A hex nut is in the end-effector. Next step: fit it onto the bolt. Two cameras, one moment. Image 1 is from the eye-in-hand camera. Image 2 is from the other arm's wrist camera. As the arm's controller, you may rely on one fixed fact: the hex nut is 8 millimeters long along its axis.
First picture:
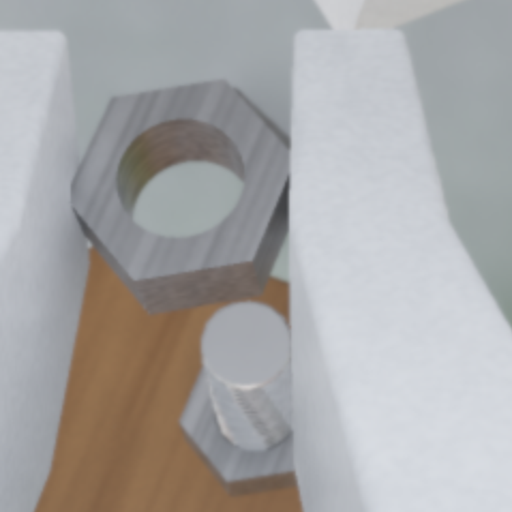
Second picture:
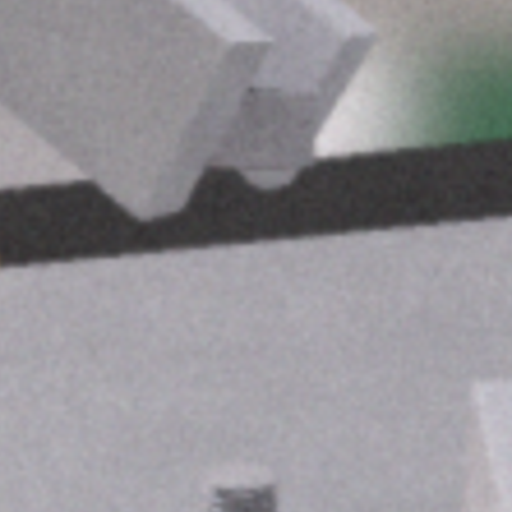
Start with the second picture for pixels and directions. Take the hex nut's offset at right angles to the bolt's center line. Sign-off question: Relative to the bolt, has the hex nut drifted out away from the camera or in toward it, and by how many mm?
Out away from the camera, 3.0 mm
